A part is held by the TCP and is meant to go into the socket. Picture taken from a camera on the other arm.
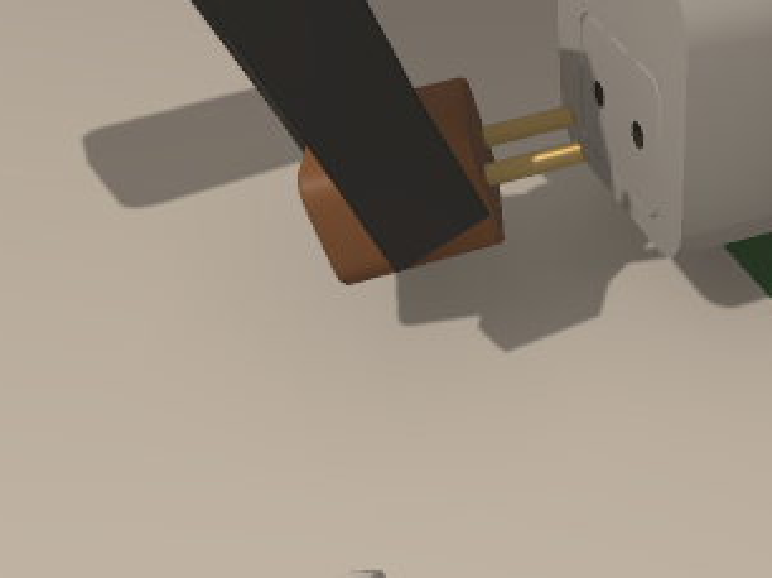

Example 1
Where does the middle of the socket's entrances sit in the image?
[617, 114]
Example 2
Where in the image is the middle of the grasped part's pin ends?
[578, 131]
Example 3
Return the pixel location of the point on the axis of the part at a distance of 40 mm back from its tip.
[375, 184]
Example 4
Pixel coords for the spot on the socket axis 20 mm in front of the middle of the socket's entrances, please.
[520, 132]
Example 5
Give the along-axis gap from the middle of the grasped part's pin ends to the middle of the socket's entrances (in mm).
7.8 mm
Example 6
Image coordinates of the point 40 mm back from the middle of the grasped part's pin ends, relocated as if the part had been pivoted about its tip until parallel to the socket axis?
[369, 171]
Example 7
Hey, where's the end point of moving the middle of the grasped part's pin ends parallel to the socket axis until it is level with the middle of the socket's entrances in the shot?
[614, 124]
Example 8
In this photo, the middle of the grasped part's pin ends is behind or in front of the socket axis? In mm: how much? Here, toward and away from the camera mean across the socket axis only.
behind, 2.9 mm
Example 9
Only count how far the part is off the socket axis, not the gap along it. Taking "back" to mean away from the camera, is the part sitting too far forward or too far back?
too far back
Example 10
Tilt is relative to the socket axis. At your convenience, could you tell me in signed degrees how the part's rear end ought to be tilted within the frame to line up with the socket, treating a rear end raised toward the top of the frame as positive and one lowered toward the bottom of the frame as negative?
+4°
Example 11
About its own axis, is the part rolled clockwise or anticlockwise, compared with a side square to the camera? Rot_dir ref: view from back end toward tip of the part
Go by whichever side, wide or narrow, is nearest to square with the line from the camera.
clockwise
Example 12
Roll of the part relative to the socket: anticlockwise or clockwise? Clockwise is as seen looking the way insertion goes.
anticlockwise
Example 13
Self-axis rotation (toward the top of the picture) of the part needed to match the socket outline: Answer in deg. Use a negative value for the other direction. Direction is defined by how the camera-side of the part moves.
-8
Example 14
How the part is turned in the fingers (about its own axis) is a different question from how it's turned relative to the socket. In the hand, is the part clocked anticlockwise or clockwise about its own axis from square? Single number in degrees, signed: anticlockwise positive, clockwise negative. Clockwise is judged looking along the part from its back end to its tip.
-11
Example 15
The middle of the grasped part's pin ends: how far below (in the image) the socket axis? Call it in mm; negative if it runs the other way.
+2.0
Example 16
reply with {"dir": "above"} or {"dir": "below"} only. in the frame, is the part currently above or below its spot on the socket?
{"dir": "below"}
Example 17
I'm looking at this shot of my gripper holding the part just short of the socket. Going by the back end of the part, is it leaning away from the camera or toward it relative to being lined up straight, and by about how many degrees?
Away from the camera, 19°
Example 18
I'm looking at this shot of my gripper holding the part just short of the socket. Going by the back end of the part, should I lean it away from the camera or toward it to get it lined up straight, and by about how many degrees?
Toward the camera, 19°
